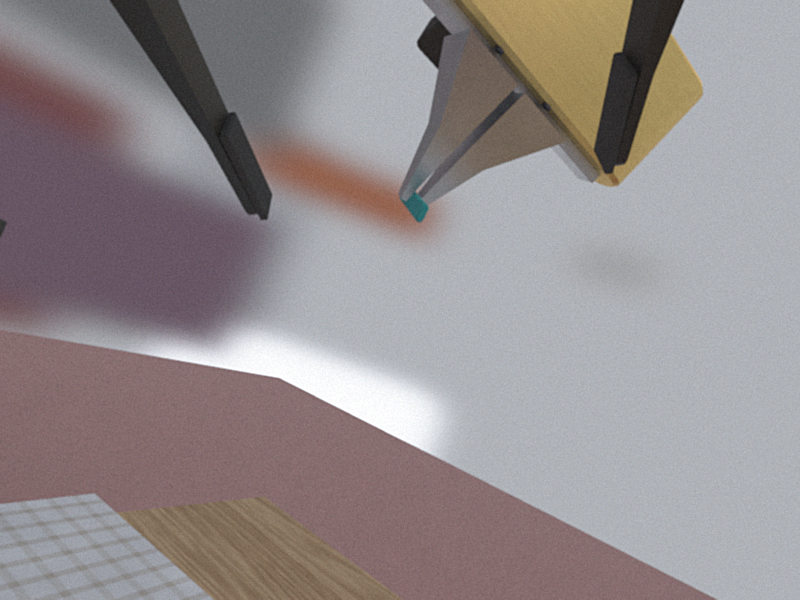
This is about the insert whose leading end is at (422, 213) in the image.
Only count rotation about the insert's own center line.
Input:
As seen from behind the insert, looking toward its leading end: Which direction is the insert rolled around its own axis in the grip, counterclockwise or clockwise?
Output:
clockwise
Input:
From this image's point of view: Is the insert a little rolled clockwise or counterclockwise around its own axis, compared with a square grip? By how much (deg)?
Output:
counterclockwise, 15°
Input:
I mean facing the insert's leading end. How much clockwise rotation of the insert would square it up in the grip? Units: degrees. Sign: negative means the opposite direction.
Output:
15
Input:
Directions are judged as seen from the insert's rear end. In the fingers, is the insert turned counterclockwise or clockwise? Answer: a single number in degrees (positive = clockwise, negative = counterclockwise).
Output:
15
